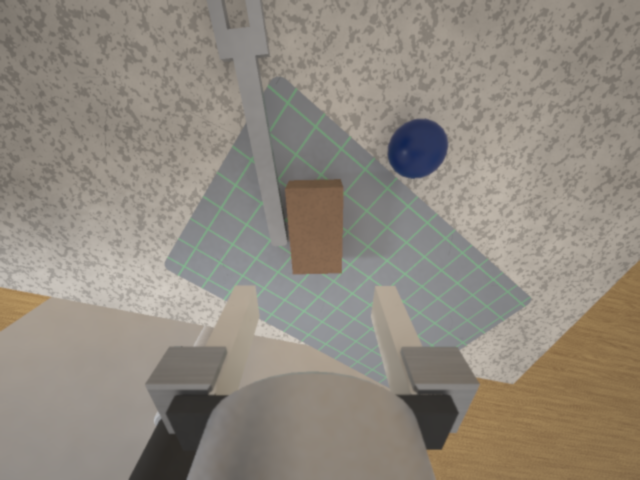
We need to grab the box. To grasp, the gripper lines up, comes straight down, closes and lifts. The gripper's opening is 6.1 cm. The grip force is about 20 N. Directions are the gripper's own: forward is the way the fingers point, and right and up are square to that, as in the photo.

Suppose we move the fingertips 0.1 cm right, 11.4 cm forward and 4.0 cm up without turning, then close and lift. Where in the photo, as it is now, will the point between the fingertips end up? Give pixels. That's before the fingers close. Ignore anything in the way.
(317, 177)

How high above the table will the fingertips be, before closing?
1.5 cm

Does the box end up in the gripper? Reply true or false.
true

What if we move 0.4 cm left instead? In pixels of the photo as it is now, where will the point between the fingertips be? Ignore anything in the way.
(307, 301)

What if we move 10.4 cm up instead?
(315, 61)

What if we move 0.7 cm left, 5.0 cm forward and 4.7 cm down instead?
(306, 304)

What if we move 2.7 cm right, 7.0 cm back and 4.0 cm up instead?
(444, 385)

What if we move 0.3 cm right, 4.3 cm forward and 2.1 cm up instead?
(320, 231)

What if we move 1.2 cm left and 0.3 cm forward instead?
(292, 297)

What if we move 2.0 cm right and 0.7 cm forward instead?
(350, 292)

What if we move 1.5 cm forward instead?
(315, 283)
